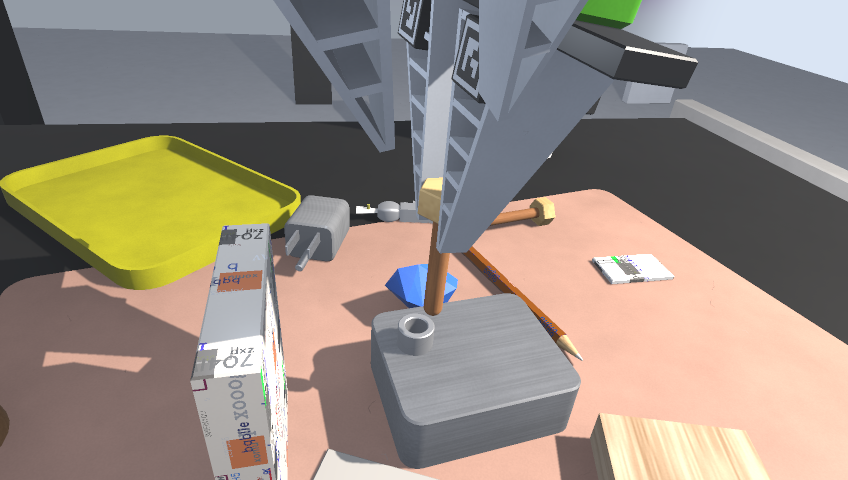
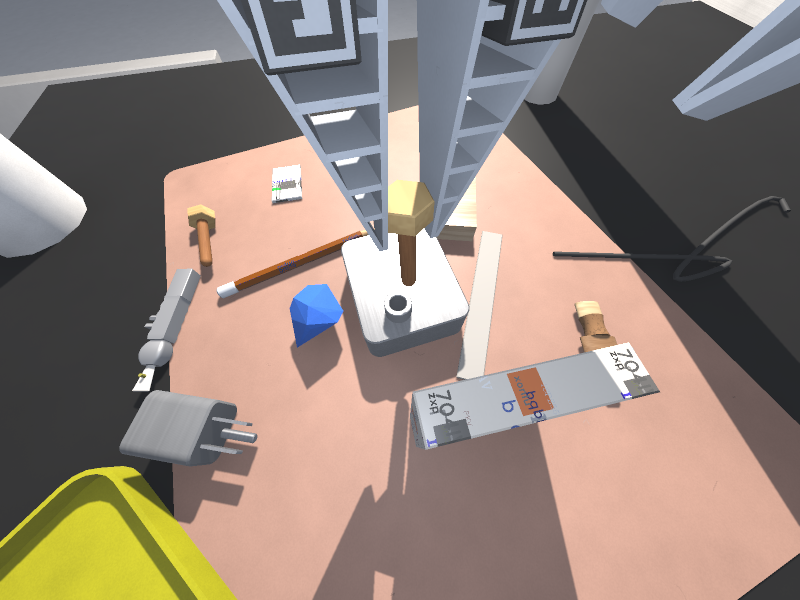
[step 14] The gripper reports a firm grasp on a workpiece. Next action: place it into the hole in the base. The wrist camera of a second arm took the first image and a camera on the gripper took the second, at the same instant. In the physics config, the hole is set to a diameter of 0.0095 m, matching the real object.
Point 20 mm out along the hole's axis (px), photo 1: (419, 287)
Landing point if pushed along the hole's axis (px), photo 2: (408, 293)
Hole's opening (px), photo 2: (397, 302)
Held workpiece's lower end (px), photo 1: (432, 313)
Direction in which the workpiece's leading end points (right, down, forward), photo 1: [-0.10, 0.86, 0.50]
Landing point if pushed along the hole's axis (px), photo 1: (429, 335)
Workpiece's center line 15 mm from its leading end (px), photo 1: (435, 282)
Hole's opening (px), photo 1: (416, 325)
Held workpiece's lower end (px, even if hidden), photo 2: (408, 283)
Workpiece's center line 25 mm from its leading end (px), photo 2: (407, 252)
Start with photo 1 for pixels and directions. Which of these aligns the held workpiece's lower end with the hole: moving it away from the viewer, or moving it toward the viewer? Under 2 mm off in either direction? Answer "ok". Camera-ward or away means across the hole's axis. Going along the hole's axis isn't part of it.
Away
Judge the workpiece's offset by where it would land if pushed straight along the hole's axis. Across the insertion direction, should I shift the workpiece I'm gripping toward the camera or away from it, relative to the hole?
I should shift it away from the camera.
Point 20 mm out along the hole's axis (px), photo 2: (396, 284)
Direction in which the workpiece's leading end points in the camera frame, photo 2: [0.05, 0.48, 0.87]
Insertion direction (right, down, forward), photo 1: [-0.07, 0.85, 0.53]
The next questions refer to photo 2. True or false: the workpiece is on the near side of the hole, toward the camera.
False
